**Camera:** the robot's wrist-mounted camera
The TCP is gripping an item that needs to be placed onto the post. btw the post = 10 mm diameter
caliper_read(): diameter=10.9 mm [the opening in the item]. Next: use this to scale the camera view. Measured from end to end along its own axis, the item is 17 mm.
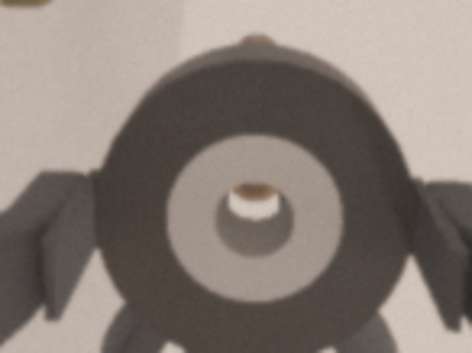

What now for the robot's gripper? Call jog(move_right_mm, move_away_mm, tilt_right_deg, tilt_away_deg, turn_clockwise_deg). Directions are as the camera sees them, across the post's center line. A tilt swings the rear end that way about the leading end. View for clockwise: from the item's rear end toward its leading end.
jog(0.0, 0.1, 0, 0, 0)
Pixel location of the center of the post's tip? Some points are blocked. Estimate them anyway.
[255, 176]
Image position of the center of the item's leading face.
[255, 184]
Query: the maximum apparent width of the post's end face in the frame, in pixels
37
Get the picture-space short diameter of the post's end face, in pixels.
36
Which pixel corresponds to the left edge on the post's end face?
[236, 176]
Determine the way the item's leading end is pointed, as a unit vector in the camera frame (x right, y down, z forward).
[0.02, -0.27, 0.96]
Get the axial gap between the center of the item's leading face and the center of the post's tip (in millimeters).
4.6
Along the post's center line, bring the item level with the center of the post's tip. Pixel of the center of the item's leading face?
[255, 176]
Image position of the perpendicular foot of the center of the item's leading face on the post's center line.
[255, 185]
